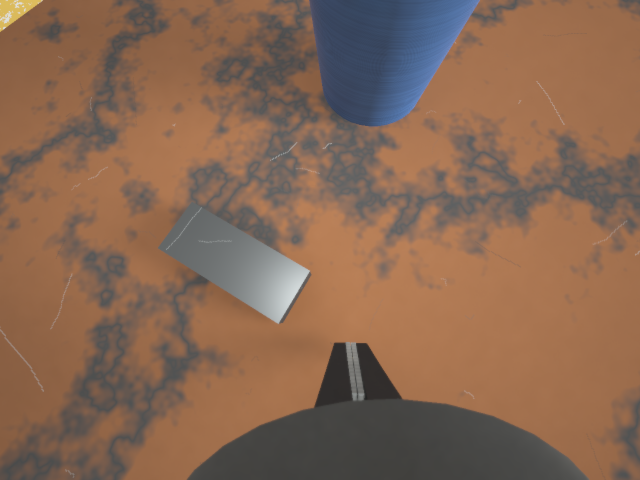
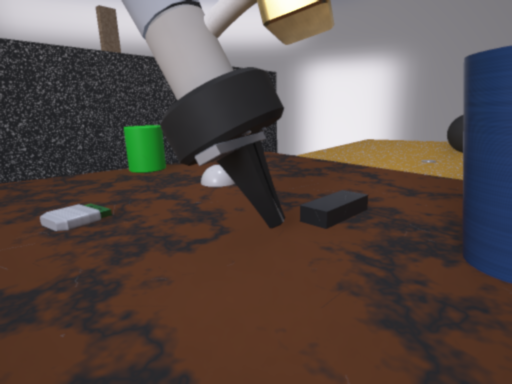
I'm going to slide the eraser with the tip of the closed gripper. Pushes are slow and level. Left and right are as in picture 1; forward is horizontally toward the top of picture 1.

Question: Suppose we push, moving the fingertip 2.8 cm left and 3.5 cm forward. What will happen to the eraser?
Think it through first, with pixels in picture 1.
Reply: The push goes from (350, 351) to (280, 262).
In picture 1, it goes mostly up.
The center of mass is at (237, 262).
The push's line passes right of the center of mass.
Pushing up, right of the center of mass, turns it counterclockwise.
Answer: It slides, and turns counterclockwise by about 15° (seen from above).
